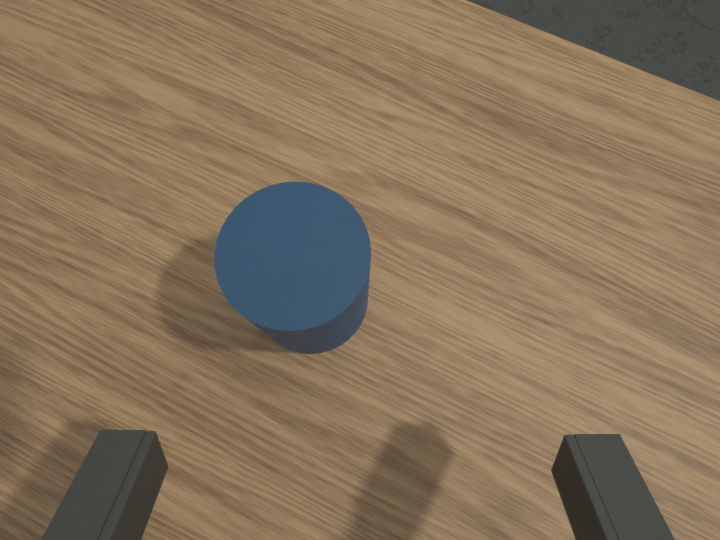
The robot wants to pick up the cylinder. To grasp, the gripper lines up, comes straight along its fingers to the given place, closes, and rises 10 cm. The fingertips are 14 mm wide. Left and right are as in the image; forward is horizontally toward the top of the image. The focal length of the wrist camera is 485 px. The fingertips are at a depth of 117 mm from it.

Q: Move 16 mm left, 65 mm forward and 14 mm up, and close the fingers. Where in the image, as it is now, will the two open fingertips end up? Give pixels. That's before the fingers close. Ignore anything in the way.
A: (108, 178) and (486, 181)

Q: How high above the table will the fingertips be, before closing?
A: 64 mm

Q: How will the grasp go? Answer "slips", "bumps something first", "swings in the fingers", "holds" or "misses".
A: misses

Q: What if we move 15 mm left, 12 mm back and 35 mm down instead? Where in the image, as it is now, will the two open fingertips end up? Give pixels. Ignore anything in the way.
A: (154, 480) and (466, 482)

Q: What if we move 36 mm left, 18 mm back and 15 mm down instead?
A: (41, 515) and (404, 519)

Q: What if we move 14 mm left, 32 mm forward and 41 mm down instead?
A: (179, 338) and (456, 340)

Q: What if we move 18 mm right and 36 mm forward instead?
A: (246, 303) and (609, 306)

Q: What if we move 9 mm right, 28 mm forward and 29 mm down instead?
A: (237, 345) and (538, 348)
